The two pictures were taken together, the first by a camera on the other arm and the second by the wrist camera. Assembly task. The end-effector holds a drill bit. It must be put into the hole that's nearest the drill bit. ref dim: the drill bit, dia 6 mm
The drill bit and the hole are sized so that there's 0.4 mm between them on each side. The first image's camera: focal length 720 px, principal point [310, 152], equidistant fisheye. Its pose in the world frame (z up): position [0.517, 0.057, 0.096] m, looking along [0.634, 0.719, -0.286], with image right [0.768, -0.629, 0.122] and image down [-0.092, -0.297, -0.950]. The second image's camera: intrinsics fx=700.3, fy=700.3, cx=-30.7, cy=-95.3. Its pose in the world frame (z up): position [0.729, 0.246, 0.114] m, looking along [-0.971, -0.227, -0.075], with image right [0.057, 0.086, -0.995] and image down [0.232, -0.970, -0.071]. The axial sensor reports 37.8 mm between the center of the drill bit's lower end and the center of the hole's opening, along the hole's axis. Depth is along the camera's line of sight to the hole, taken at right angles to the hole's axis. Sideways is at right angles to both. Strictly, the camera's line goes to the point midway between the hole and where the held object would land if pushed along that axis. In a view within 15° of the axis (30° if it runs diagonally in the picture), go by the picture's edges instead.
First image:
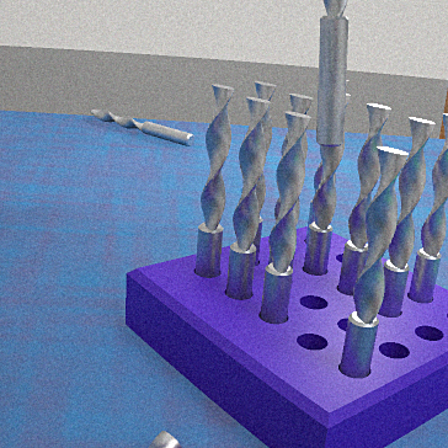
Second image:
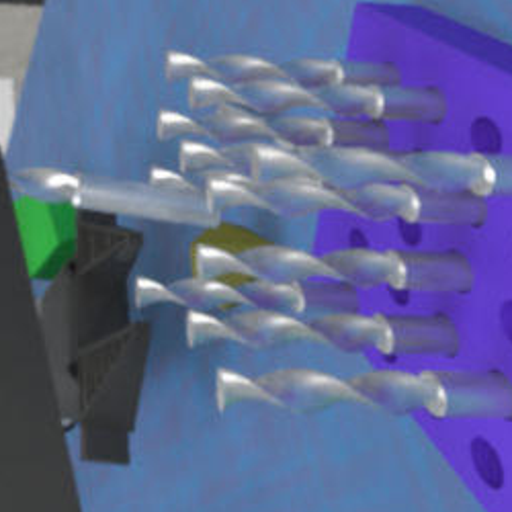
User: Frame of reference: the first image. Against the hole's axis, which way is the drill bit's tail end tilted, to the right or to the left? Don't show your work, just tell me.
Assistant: left
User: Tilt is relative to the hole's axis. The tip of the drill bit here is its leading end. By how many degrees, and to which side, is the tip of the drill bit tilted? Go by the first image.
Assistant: 5° to the right
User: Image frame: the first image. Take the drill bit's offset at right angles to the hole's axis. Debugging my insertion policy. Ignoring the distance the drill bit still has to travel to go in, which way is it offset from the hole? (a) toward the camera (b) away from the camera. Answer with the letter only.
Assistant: b
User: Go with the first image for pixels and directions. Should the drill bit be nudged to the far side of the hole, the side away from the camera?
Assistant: No
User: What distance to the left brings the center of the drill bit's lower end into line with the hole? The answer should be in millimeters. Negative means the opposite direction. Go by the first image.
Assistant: -1.3
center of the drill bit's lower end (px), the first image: [329, 144]
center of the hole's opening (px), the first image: [313, 302]
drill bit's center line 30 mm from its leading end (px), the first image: [335, 4]
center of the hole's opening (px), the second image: [409, 227]
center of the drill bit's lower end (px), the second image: [217, 211]
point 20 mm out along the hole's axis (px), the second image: [308, 223]
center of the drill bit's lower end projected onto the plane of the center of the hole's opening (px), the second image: [410, 218]
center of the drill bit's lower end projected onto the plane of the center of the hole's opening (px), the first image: [308, 299]
